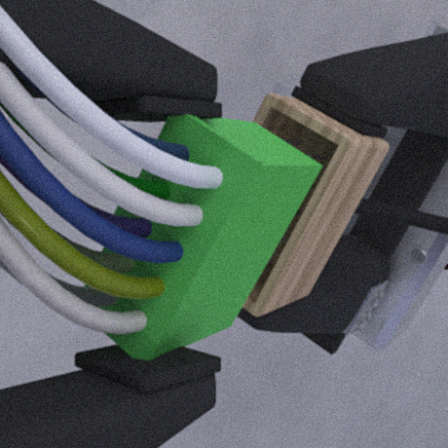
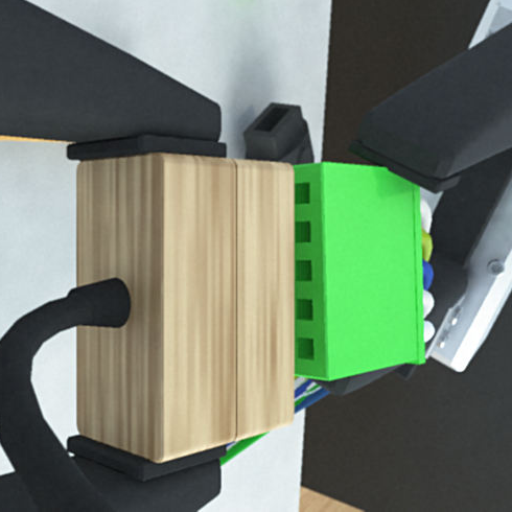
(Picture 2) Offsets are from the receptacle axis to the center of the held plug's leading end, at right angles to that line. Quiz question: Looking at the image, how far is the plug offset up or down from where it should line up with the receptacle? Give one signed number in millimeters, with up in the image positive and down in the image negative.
+2.6 mm
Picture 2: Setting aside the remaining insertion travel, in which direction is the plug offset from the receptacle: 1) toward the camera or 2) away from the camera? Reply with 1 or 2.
1
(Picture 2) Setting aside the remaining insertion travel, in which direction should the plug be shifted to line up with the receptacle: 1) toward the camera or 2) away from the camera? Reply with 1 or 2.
2
